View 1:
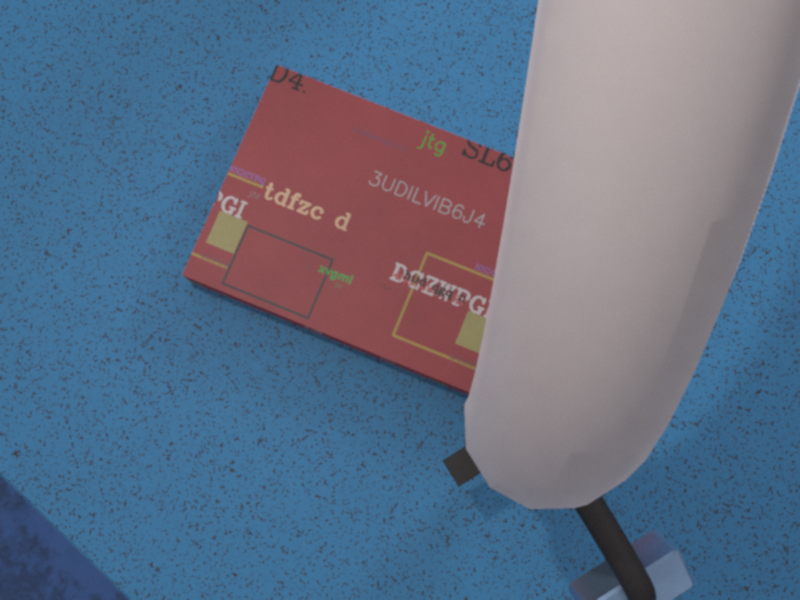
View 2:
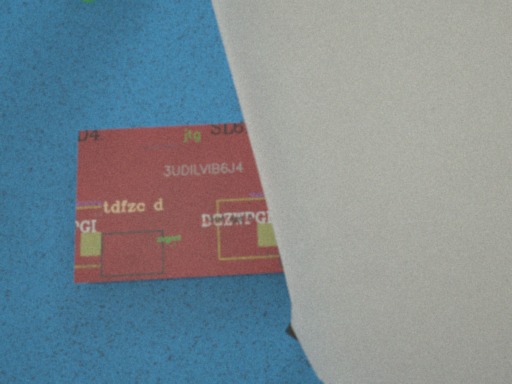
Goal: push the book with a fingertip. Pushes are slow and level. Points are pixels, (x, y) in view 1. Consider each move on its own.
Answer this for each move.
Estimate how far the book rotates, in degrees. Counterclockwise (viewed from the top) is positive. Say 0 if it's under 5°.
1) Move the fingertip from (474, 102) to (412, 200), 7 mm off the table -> 0
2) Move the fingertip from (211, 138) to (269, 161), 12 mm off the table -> 0
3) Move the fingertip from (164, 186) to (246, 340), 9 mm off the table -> 28
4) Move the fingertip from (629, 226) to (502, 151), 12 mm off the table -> 22
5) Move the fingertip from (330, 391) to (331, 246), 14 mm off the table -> -21
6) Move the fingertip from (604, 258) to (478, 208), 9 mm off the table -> 10
